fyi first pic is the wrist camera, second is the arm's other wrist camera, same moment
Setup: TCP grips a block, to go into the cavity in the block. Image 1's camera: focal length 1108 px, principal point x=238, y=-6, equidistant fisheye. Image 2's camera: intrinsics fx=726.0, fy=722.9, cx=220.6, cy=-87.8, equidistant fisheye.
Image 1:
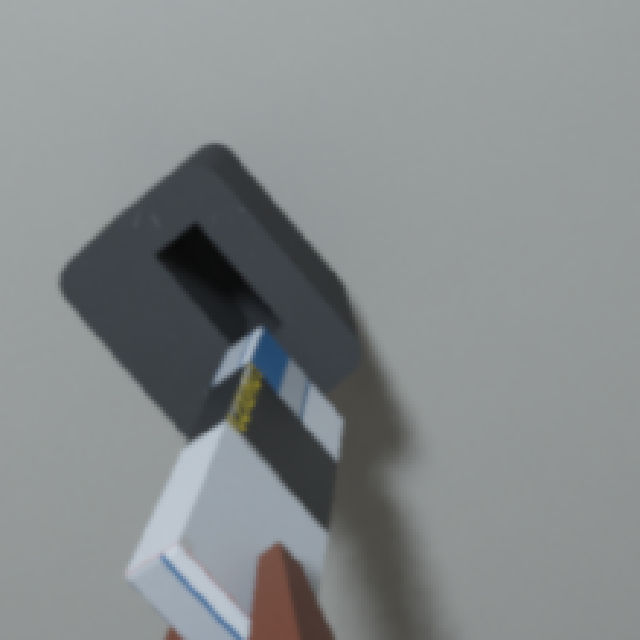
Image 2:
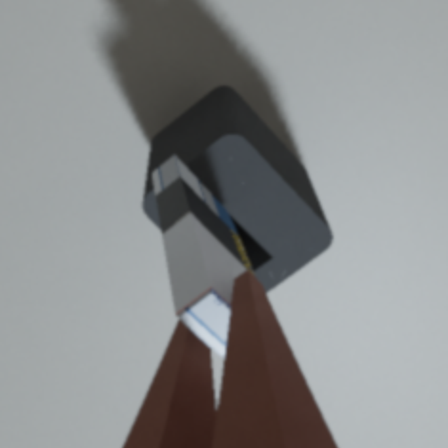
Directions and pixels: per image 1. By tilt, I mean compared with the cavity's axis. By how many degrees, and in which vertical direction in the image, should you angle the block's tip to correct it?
4.4° down

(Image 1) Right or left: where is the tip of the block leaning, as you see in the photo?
right

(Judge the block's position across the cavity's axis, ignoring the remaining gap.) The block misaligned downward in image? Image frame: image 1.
Yes

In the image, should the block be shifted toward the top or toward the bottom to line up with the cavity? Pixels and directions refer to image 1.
Toward the top

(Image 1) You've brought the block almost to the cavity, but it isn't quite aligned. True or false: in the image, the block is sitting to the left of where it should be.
False

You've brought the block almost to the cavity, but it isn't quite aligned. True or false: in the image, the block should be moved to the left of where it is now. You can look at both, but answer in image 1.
True
